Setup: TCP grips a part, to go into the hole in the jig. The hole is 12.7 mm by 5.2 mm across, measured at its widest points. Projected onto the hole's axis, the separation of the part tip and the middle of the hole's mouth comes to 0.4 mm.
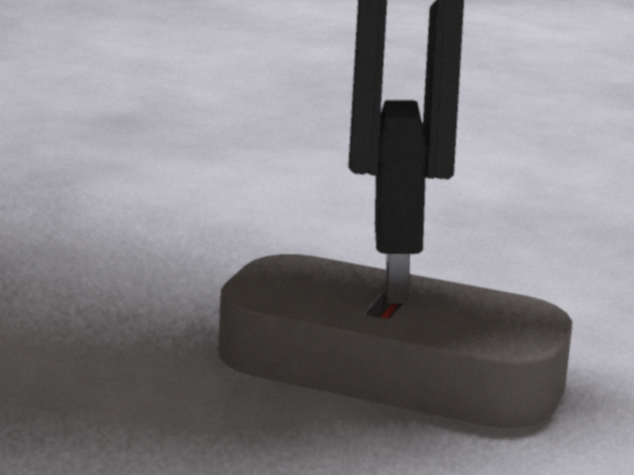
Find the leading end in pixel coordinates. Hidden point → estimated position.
[396, 292]
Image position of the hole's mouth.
[386, 305]
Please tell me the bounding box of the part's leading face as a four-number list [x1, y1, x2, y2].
[385, 280, 408, 304]
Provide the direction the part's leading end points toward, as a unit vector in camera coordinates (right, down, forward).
[-0.01, 0.95, 0.33]
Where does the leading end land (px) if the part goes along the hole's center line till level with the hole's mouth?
[396, 293]
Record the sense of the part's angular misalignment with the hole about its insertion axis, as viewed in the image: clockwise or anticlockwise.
anticlockwise
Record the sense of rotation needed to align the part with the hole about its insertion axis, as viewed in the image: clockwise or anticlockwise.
clockwise
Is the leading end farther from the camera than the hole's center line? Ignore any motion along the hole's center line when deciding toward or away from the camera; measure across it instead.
yes
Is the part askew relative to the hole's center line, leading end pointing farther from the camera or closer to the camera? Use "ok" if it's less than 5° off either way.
ok
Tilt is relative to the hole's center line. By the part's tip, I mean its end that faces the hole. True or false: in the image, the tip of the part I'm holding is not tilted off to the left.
True
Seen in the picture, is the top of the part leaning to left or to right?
left
